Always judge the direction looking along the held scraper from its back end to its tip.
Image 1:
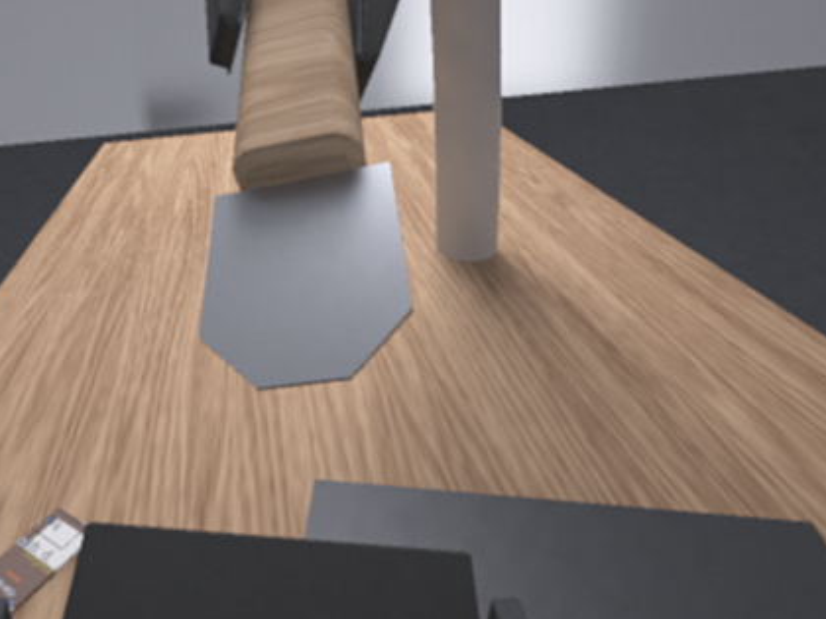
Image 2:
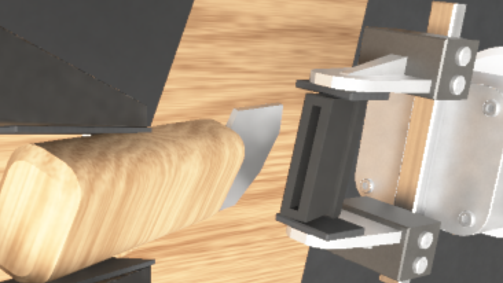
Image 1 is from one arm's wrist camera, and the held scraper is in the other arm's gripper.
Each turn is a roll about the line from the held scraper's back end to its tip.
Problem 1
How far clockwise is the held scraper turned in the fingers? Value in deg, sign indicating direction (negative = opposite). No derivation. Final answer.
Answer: 30
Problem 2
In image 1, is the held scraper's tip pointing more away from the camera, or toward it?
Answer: Toward
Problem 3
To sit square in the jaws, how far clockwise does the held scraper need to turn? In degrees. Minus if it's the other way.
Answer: -30
